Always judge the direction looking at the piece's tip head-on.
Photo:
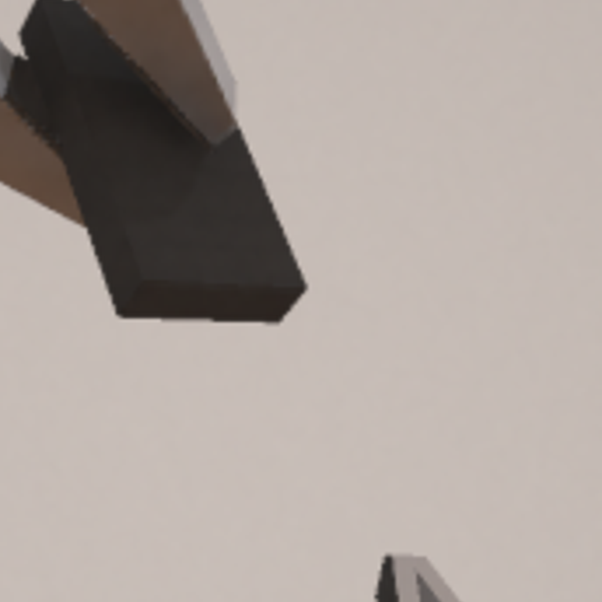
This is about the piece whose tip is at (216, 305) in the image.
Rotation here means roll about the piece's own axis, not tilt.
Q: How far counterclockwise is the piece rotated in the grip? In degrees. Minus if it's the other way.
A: 25
